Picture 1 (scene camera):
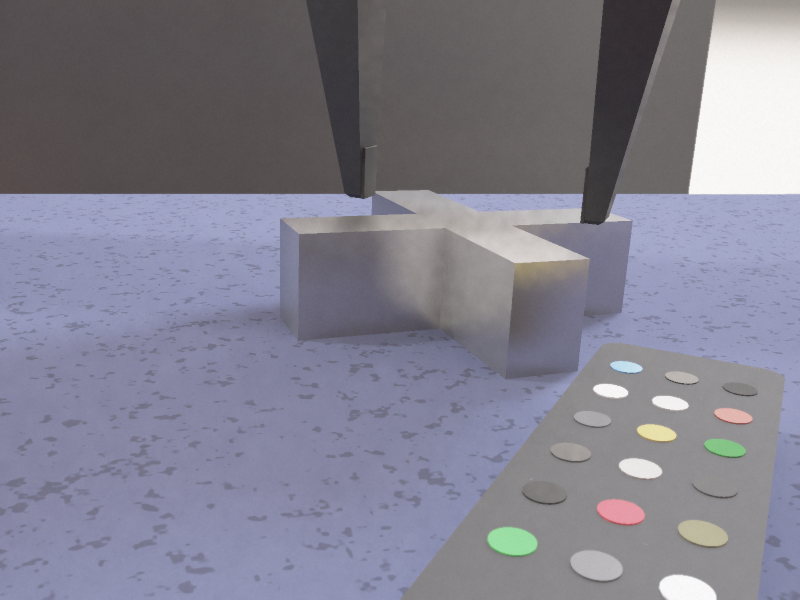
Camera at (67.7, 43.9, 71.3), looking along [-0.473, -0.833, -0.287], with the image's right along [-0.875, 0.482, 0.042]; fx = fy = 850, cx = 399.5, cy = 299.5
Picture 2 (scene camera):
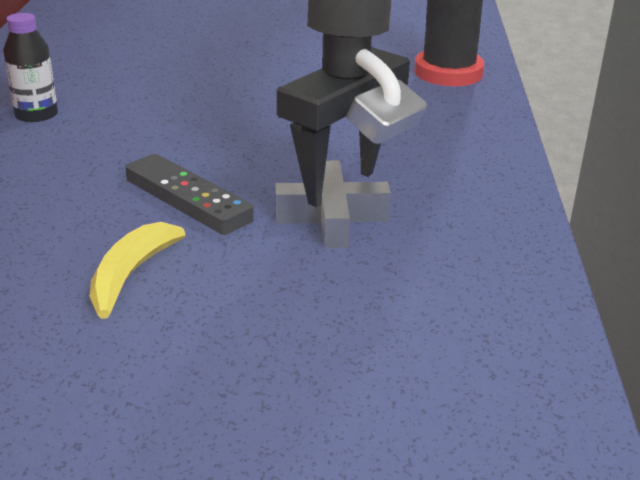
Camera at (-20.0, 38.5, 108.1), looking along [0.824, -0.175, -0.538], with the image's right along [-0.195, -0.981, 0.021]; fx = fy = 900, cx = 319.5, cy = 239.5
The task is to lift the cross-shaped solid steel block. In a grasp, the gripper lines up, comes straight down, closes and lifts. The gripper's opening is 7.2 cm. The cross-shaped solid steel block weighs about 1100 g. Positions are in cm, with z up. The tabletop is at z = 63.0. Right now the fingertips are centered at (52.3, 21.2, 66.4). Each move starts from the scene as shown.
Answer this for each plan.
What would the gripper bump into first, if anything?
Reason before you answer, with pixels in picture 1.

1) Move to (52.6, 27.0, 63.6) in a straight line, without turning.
Path of the gripper's tip: (471, 208) to (570, 347)
Height above the table: 3.4 cm to 0.6 cm
After 1.9 cm, a finger hits the cross-shaped solid steel block at (383, 215).
Answer: The cross-shaped solid steel block

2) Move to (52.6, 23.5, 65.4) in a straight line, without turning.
Path of the gripper's tip: (471, 208) to (502, 253)
Height above the table: 3.4 cm to 2.4 cm
After 1.9 cm, a finger hits the cross-shaped solid steel block at (379, 215).
Answer: The cross-shaped solid steel block
